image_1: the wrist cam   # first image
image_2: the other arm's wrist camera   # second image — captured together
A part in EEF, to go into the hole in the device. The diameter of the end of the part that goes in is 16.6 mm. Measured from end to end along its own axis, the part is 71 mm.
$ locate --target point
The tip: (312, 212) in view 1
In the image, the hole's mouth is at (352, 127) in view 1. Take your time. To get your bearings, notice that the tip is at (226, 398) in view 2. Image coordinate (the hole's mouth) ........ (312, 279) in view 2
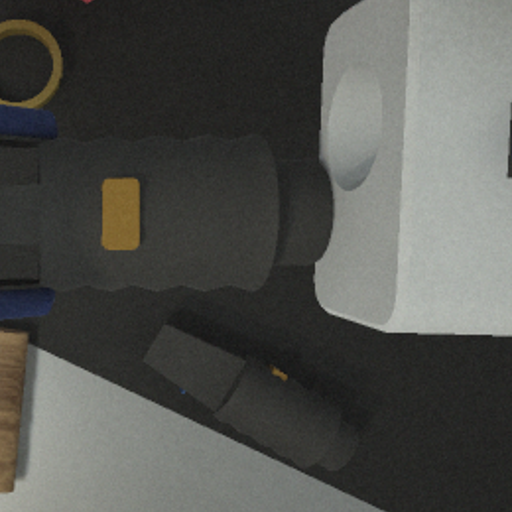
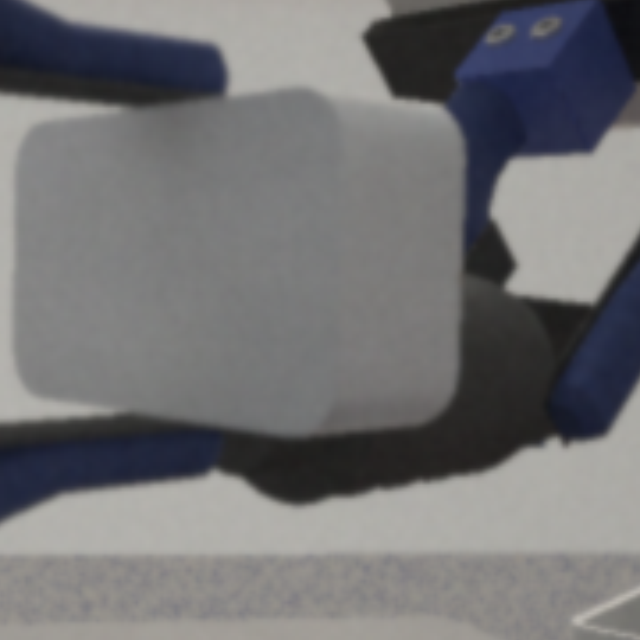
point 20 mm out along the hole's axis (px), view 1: (204, 126)
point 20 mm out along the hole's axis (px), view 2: (443, 279)
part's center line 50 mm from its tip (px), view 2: (506, 369)
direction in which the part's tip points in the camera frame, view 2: [-0.79, 0.06, -0.61]
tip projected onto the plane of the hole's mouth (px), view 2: (223, 398)
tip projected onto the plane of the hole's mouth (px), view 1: (315, 212)

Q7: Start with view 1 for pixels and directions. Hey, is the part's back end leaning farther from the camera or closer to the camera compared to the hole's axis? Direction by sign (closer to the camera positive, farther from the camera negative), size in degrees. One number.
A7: 1

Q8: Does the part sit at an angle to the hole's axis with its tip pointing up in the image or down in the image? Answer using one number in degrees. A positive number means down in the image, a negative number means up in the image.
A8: -1

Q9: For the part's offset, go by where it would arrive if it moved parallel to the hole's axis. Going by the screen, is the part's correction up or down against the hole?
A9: The correction is up on the screen.

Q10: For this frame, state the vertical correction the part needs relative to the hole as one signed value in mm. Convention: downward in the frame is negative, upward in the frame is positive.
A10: +12.5 mm

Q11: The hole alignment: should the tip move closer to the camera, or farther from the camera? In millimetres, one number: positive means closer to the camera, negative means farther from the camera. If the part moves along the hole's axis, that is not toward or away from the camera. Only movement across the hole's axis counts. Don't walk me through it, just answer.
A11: 11.8

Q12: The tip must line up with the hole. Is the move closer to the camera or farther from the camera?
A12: closer

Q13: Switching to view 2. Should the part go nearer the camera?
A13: Yes
